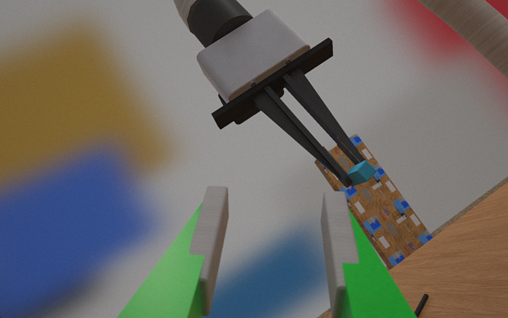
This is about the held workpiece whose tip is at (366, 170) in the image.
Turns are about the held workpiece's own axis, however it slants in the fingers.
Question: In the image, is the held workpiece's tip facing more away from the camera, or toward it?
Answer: toward
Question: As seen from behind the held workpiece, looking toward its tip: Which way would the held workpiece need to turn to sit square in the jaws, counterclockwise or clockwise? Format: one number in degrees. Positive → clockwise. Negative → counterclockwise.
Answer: -12
